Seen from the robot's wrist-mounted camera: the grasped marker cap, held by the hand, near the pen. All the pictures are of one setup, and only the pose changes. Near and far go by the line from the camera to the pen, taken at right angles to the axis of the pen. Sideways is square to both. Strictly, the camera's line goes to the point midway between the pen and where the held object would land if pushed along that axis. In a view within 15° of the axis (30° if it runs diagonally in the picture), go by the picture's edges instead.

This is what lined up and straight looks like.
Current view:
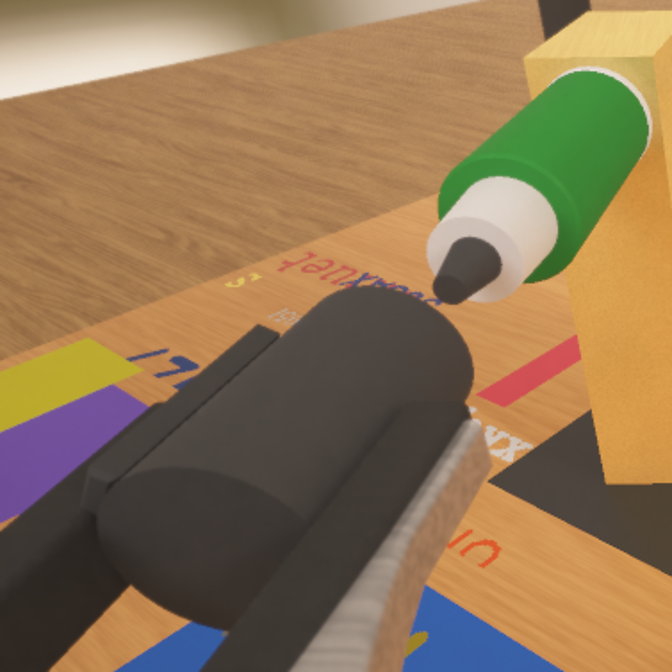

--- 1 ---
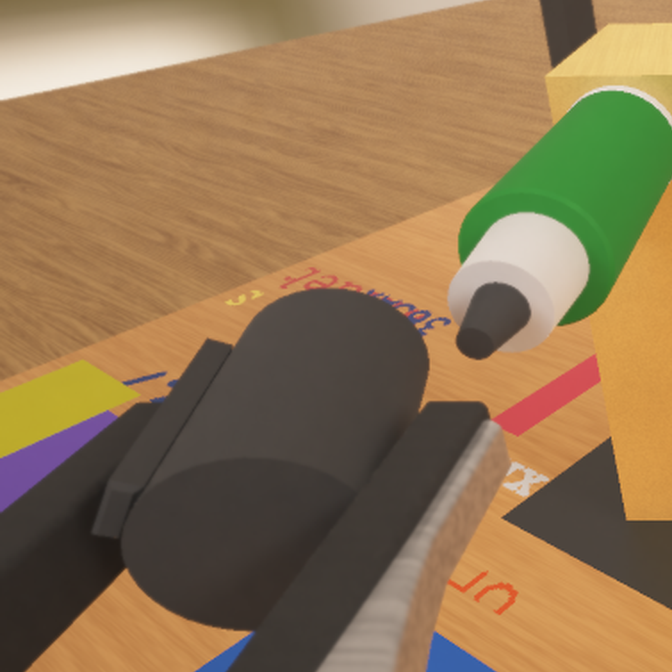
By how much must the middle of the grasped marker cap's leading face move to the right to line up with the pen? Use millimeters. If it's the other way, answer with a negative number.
11
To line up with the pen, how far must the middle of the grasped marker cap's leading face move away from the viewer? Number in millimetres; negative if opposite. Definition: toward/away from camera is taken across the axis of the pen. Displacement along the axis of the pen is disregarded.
-10

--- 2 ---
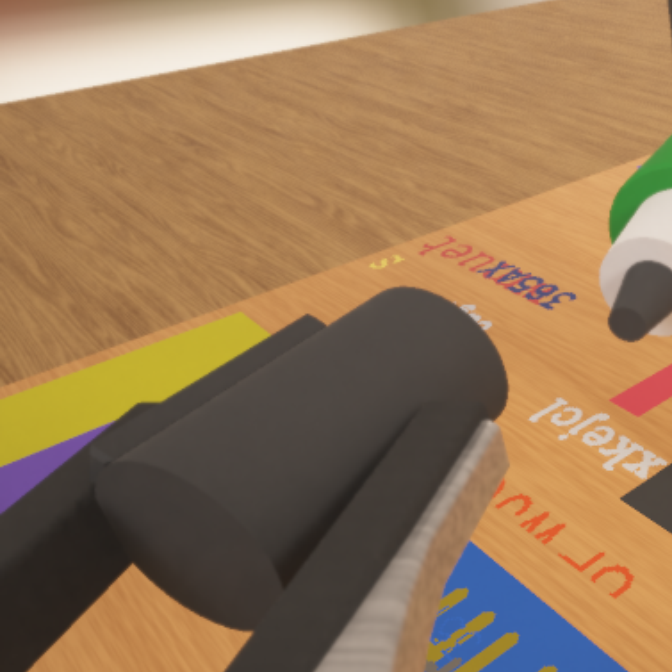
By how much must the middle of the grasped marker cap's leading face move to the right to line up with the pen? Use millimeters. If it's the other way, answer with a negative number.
14
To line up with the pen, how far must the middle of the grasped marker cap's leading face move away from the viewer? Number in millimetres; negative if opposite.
-20

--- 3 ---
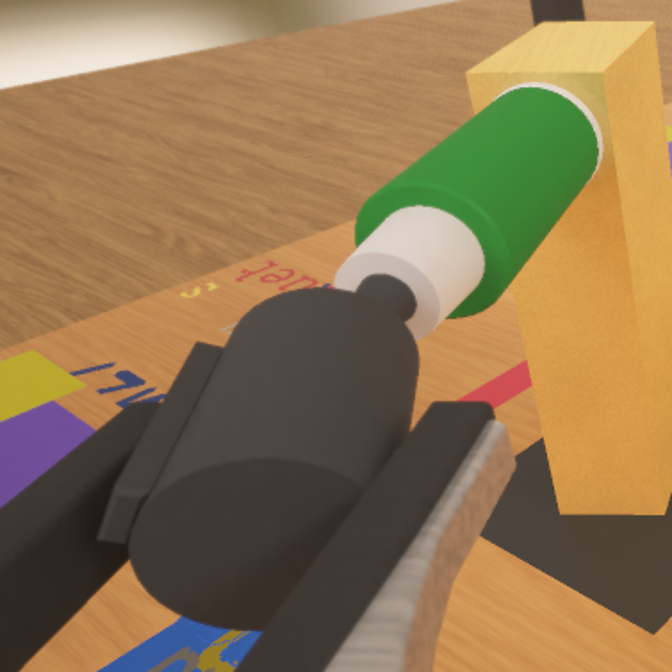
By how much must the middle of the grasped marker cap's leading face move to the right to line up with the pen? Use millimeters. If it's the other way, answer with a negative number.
0
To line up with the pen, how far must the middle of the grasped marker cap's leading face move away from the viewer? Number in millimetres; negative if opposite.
0

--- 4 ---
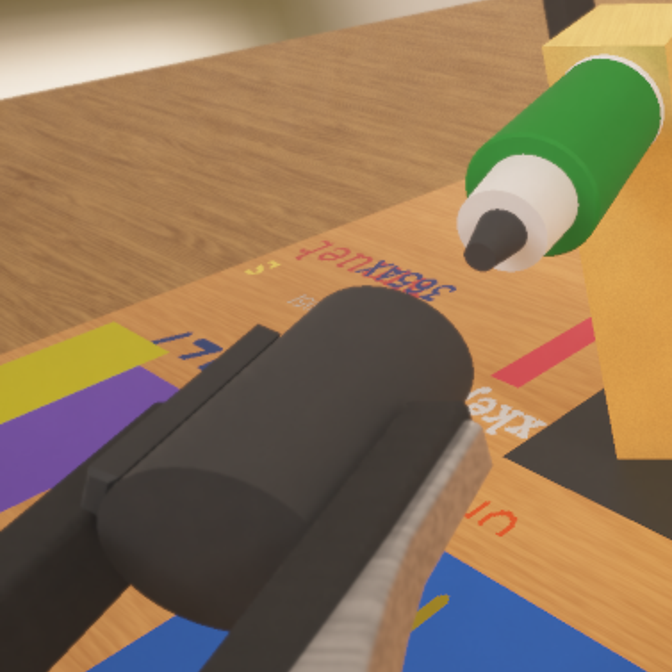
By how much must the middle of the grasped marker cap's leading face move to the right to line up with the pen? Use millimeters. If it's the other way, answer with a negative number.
0
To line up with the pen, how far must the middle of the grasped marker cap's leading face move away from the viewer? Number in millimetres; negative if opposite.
0

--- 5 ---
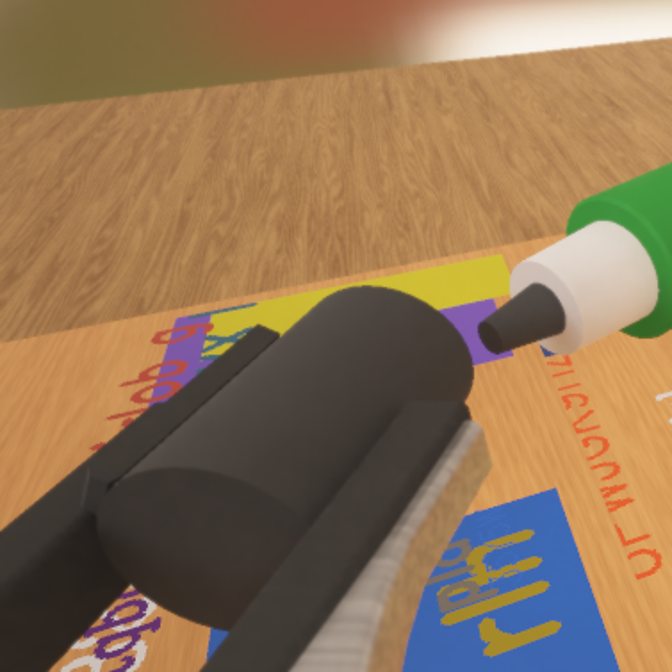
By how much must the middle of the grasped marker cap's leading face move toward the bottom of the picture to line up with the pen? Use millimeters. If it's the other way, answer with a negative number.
3
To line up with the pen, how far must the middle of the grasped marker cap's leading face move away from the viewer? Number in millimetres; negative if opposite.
-3

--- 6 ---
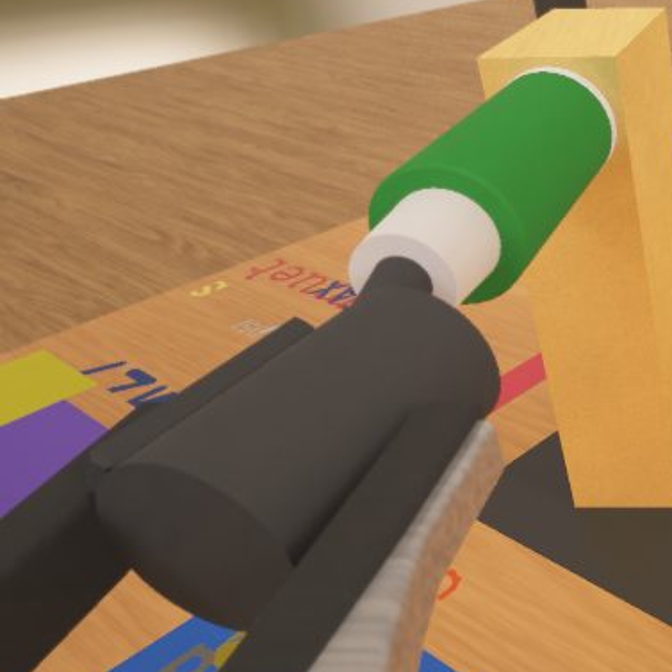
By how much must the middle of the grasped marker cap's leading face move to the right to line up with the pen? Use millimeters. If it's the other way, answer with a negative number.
-8

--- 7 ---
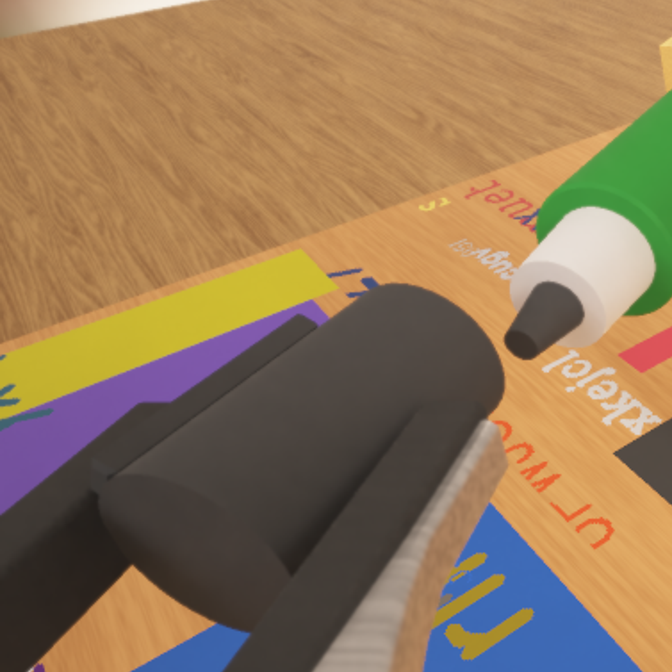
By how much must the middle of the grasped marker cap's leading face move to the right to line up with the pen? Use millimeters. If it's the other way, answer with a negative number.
7
